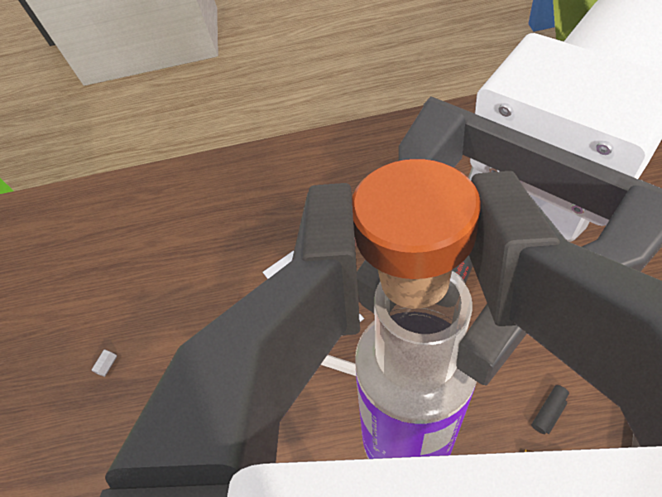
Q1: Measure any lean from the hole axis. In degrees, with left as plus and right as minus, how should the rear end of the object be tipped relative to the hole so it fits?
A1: -3°
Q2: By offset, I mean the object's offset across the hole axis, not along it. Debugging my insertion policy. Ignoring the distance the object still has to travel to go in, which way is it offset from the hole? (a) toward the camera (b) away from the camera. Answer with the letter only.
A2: b
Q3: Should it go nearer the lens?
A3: Yes
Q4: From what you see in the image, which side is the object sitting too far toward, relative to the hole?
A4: The left
